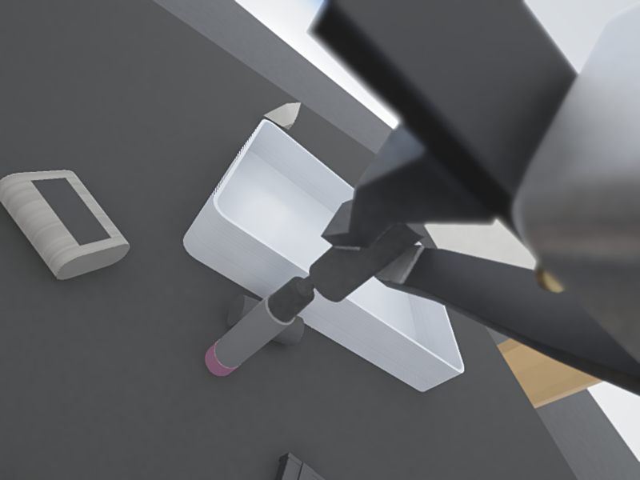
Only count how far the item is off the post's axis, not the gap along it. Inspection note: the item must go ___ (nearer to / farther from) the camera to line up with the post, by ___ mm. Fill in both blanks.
Farther from, 2.2 mm
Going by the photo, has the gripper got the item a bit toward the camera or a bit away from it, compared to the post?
A bit toward the camera, 2.2 mm.
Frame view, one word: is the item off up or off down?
down
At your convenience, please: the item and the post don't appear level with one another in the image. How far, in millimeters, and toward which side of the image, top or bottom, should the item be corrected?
Toward the top, 4.3 mm
